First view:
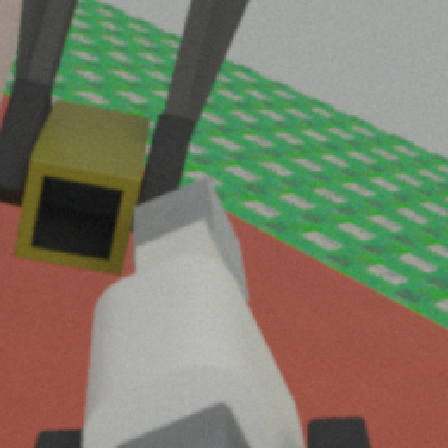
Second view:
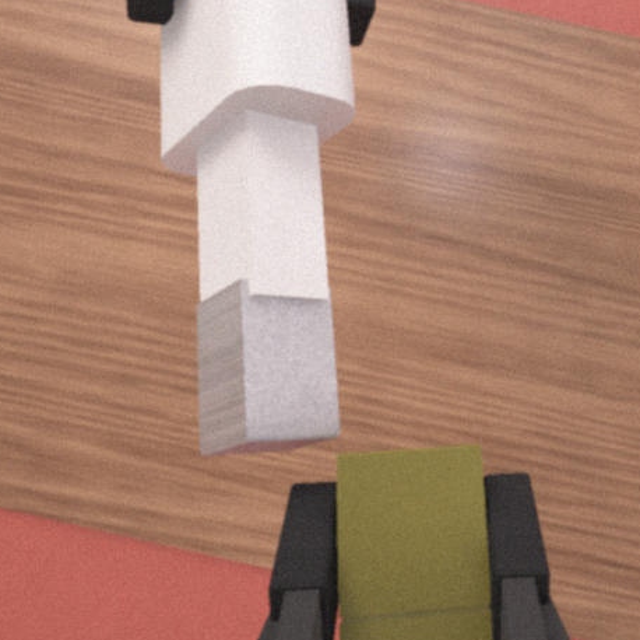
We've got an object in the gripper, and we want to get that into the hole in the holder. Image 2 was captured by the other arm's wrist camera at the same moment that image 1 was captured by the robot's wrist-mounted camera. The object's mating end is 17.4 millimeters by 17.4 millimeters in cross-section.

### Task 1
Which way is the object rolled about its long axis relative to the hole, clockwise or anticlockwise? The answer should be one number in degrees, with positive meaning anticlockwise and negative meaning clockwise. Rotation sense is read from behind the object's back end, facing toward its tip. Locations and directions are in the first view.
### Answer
+35
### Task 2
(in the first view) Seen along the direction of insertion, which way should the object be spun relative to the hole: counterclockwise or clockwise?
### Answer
It should be spun clockwise.
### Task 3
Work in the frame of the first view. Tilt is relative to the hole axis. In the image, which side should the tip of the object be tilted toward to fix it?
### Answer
Right
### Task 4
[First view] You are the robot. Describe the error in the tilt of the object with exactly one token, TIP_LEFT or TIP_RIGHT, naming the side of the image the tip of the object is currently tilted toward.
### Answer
TIP_LEFT
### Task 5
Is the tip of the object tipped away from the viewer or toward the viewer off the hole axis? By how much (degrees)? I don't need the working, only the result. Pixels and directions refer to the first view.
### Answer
Toward, 1°
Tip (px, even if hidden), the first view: (187, 223)
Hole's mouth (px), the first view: (76, 218)
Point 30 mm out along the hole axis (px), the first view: (59, 282)
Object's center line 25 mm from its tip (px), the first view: (191, 277)
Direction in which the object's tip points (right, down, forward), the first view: [-0.14, -0.34, 0.93]
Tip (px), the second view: (270, 446)
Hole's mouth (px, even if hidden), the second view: (408, 454)
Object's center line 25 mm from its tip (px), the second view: (263, 306)
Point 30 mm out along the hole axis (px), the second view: (401, 293)
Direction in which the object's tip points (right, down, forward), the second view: [0.13, 0.94, -0.31]
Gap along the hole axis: 2 mm
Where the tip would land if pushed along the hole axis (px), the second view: (270, 461)
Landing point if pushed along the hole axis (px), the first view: (187, 218)
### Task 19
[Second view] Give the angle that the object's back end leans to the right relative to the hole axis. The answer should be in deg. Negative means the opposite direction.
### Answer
-3
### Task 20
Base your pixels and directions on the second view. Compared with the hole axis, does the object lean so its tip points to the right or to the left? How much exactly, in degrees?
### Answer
Right, 3°
